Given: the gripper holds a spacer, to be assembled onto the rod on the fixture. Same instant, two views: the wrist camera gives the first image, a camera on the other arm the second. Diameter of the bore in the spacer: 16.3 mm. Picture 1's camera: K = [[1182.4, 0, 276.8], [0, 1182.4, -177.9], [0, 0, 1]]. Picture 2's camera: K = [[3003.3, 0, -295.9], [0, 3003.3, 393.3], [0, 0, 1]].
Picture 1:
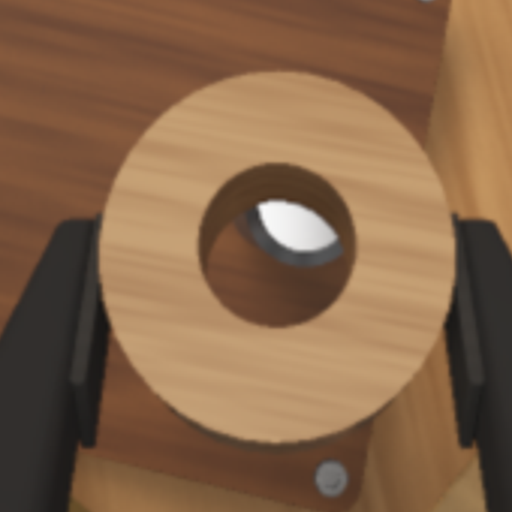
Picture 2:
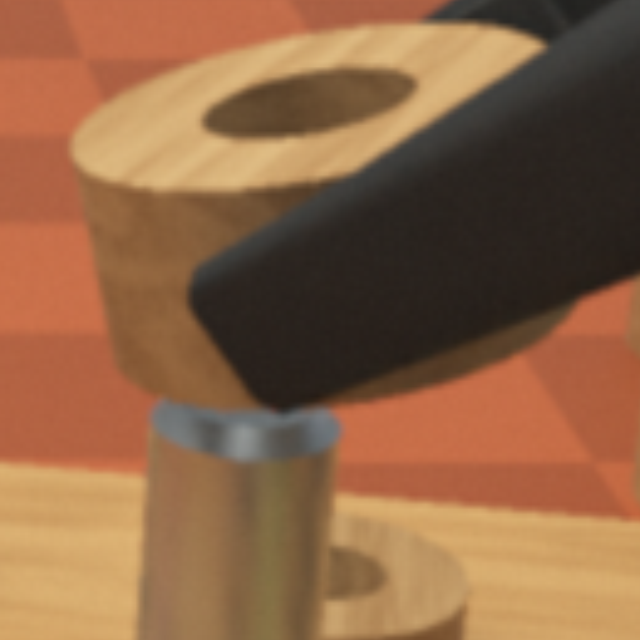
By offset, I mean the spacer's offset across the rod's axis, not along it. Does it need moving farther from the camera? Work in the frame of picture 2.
Yes.
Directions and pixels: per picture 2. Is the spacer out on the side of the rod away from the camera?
No
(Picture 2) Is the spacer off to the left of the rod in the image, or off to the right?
It's off to the right.
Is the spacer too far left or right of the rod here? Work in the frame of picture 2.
right
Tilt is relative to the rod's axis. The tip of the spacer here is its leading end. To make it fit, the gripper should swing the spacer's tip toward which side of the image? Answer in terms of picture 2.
Left
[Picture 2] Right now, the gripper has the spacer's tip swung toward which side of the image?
Right
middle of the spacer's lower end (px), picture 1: [277, 275]
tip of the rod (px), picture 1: [306, 201]
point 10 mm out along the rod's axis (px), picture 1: [313, 201]
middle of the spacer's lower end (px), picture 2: [344, 316]
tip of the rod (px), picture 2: [247, 399]
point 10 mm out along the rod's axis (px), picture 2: [256, 284]
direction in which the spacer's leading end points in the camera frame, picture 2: [0.23, 0.91, 0.35]
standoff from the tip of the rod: 10 mm
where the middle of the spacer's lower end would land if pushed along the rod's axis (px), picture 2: [333, 436]
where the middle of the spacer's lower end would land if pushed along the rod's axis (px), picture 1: [271, 271]
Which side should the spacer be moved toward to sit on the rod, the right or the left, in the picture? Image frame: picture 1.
right
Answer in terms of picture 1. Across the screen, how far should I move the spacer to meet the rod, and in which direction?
4 mm to the right
